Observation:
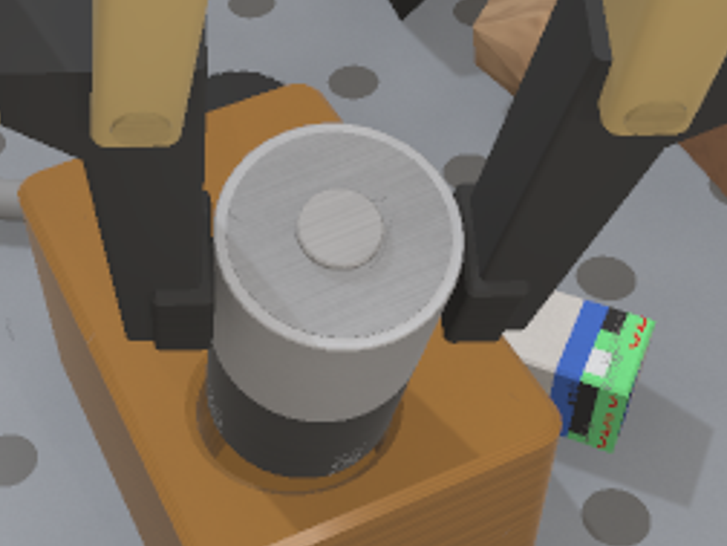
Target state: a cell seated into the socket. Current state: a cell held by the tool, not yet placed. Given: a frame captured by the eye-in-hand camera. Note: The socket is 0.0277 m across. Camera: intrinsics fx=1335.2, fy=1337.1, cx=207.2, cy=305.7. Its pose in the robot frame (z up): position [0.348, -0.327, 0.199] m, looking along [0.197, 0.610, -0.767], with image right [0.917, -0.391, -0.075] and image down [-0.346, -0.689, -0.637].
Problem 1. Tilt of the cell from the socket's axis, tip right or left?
left
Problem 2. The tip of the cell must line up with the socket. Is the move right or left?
left
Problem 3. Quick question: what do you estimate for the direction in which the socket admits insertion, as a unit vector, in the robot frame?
[0.00, 0.00, -1.00]
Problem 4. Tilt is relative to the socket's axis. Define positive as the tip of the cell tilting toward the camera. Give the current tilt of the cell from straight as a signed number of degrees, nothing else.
-17.6
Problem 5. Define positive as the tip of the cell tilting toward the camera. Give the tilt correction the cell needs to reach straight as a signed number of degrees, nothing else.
17.6
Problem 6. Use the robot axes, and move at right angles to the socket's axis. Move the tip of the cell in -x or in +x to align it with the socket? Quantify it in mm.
1 mm -x
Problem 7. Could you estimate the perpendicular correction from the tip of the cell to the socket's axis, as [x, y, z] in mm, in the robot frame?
[-0.7, 0.9, 0.0]
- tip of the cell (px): (300, 387)
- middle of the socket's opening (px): (293, 401)
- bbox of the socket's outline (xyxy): [195, 324, 392, 485]
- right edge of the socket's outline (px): (392, 397)
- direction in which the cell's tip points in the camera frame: [-0.02, 0.38, 0.93]
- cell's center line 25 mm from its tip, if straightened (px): (295, 267)
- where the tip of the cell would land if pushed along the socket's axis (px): (300, 404)
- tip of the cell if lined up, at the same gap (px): (292, 384)
